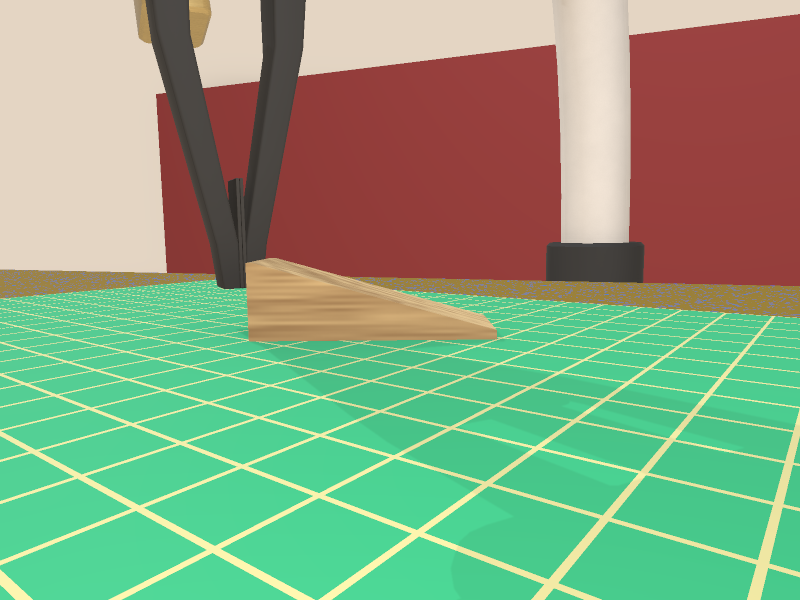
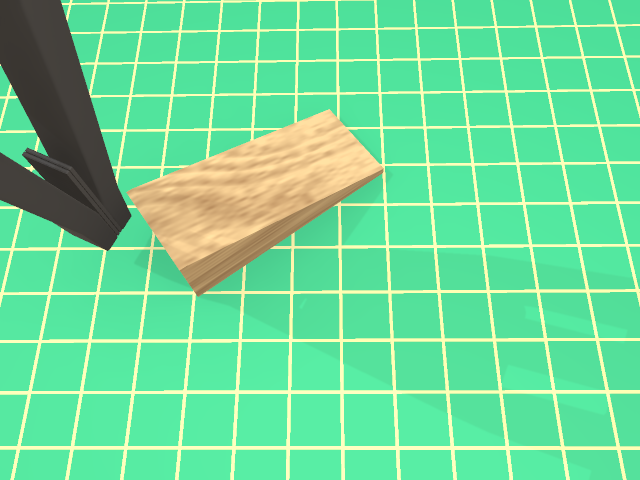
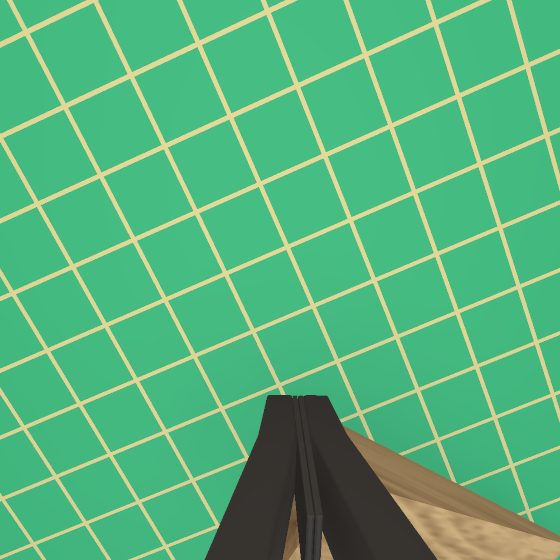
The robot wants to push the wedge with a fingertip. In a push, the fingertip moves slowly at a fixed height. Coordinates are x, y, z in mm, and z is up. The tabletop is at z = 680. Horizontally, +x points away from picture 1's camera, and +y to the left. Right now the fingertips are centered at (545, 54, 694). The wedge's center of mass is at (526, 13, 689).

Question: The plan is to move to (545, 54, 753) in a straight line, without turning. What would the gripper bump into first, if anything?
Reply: Nothing
